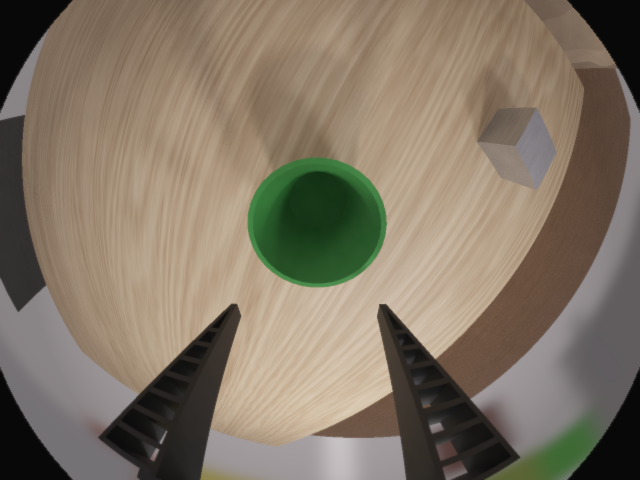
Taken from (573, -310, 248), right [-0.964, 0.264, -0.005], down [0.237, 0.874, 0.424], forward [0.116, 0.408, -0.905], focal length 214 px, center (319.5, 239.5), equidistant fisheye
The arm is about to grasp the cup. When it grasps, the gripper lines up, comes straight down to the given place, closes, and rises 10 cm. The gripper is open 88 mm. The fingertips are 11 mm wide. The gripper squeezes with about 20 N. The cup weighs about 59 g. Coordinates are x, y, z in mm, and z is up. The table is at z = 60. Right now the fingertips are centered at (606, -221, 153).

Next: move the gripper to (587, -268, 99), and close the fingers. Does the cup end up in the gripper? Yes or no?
Yes

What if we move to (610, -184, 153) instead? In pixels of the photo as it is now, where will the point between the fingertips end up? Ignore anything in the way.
(316, 347)

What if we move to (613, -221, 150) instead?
(296, 311)

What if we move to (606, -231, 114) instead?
(306, 266)
